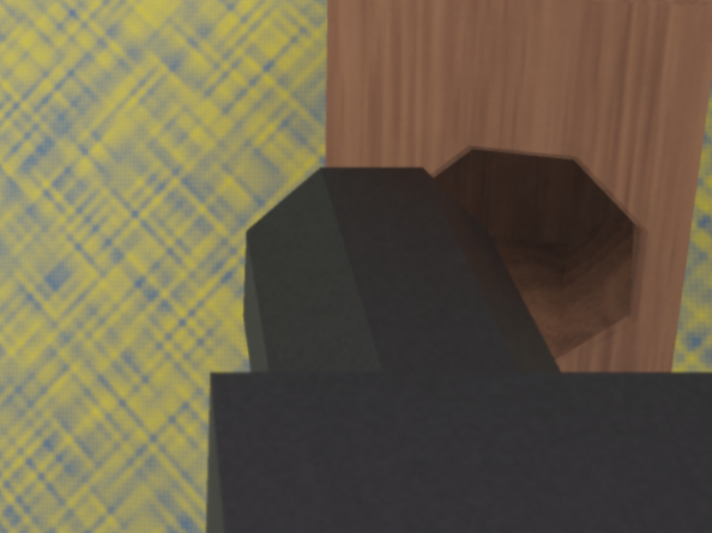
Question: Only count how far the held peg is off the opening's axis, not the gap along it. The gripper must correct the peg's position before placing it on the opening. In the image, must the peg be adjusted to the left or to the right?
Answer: To the right
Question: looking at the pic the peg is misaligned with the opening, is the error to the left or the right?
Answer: to the left
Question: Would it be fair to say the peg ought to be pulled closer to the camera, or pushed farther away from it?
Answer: pushed
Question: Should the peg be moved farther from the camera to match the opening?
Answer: Yes
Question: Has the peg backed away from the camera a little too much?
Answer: No
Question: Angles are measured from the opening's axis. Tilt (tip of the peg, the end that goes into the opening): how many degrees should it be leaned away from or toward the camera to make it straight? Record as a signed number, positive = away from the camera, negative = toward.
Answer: -4°
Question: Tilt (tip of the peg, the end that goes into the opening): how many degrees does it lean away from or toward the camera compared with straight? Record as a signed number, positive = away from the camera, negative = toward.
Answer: 4°
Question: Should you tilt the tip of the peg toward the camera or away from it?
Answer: toward
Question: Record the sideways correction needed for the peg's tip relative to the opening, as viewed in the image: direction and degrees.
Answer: Right, 20°
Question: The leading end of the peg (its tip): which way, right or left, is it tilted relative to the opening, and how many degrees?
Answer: Left, 20°
